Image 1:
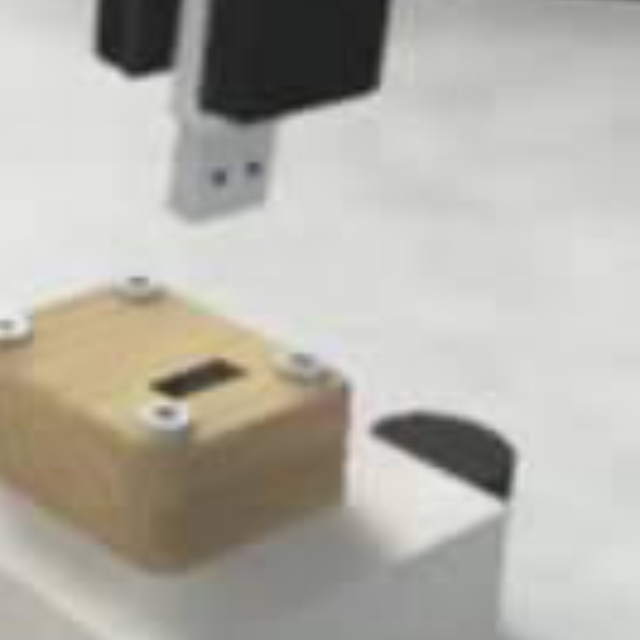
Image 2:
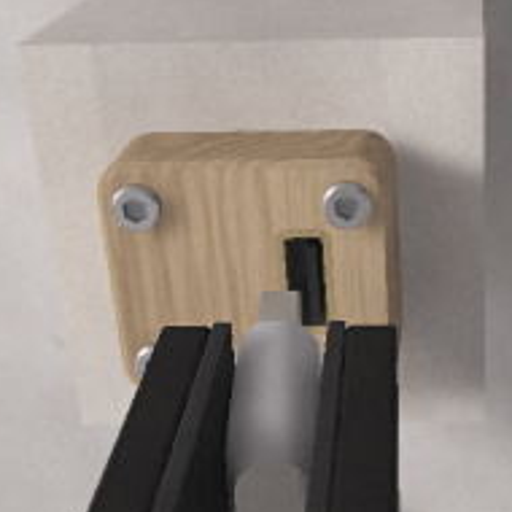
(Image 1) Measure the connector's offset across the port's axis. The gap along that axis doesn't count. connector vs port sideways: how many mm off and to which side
1 mm, right

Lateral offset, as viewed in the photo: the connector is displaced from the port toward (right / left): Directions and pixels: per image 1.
Right

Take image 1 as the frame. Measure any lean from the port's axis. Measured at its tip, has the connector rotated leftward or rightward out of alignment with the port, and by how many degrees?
Leftward, 5°

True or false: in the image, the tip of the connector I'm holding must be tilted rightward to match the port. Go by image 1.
True

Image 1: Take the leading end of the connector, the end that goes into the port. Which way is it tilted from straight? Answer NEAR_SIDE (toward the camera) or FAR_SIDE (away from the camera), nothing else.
FAR_SIDE

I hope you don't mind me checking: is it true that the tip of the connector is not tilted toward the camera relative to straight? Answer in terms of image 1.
Yes

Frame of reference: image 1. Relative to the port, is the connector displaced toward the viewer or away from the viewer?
Away from the viewer

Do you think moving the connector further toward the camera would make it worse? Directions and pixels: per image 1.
No

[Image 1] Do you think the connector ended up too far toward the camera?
No
